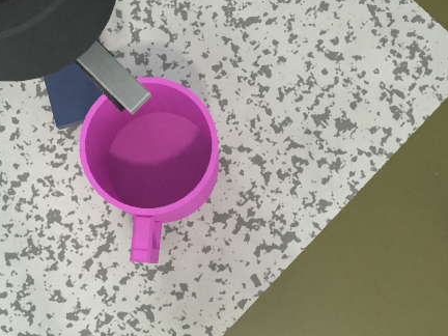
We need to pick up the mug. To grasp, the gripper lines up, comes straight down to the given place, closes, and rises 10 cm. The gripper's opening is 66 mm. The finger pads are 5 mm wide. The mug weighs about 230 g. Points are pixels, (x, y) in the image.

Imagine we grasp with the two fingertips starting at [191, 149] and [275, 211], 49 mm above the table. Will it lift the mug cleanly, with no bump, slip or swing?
Yes.
